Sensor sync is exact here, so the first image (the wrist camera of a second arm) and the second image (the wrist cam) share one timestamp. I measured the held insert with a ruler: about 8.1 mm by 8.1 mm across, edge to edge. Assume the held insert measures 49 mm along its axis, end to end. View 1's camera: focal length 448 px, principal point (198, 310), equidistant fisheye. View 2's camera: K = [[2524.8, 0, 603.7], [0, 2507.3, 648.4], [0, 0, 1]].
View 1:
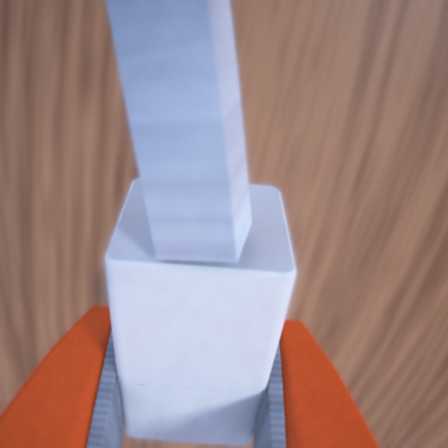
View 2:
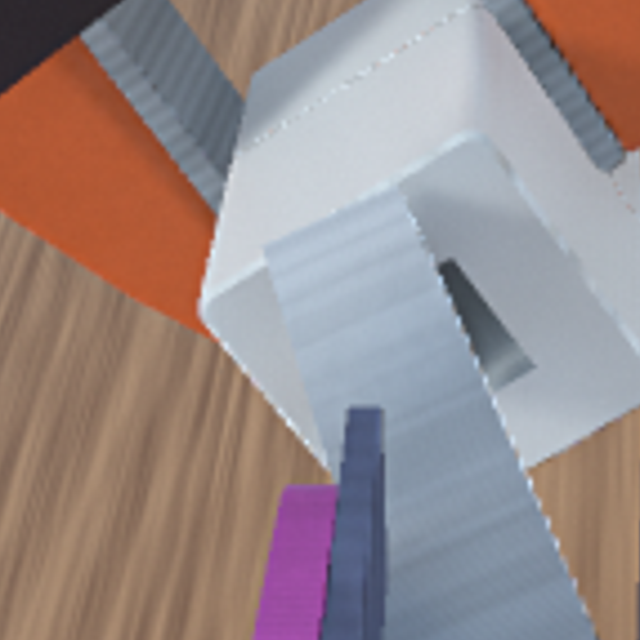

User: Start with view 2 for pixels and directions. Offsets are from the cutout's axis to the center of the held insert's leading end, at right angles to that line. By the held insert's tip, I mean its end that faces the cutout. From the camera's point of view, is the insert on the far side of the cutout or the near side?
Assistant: The near side
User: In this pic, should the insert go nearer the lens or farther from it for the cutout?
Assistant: Farther
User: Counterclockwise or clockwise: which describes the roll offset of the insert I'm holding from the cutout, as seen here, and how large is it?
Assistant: Clockwise, 12.4°.
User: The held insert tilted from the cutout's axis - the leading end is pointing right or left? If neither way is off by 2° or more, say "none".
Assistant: Left
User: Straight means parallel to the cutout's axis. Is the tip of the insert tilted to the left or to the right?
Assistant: The tip is tilted to the left.
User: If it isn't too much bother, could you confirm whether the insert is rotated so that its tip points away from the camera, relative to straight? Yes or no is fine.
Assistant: Yes
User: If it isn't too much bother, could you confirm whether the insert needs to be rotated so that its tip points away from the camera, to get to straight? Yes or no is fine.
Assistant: No
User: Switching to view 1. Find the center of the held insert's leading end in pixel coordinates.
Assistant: (206, 239)
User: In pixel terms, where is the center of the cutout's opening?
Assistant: (204, 216)
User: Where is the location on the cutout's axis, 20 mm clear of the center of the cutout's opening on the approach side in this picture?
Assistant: (217, 43)
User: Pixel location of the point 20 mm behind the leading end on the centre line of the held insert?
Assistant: (178, 42)
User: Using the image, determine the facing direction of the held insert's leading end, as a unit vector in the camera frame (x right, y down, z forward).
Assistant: [0.13, 0.78, 0.61]
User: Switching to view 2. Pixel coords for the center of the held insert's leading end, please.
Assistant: (359, 276)
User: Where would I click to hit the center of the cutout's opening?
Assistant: (433, 350)
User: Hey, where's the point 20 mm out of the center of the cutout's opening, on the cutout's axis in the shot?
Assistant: (422, 533)
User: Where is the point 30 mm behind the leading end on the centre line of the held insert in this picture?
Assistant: (457, 539)
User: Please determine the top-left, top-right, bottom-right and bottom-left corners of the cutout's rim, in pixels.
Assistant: (329, 331), (451, 256), (536, 367), (416, 438)
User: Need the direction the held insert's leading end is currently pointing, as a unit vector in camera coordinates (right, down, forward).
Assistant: [-0.23, -0.52, 0.82]
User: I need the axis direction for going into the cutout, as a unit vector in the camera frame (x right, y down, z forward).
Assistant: [-0.03, -0.56, 0.82]
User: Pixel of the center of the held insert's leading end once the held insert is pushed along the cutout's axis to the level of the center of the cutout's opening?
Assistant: (360, 267)
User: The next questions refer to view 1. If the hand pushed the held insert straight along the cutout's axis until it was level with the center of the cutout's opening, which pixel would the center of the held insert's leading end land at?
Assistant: (205, 248)
